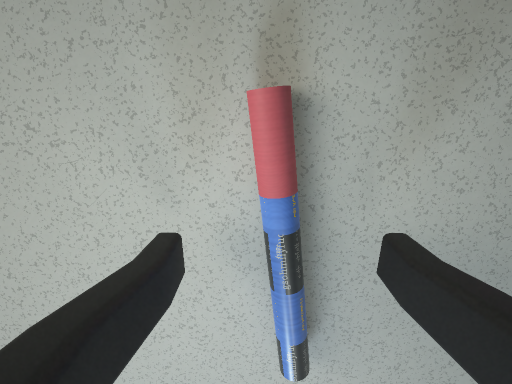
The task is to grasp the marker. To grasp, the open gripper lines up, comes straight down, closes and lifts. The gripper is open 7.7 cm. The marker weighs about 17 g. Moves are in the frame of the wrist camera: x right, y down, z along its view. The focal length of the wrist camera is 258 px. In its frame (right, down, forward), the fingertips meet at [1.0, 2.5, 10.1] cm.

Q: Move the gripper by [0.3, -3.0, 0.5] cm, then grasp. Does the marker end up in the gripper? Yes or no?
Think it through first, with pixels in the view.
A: Open fingertips: [195, 179] and [381, 179]
Their height above the table: 0.7 cm
Way in: clear.
The fingers overlap it by 1.0 cm from their tips.
Width at the pads: 1.6 cm
Once gripped, the pads press on it head-on.
Weight: about 17 g
Center of mass: [283, 253], 3.3 cm horizontally from the middle of where it's gripped
The pads can hold that.
Answer: Yes
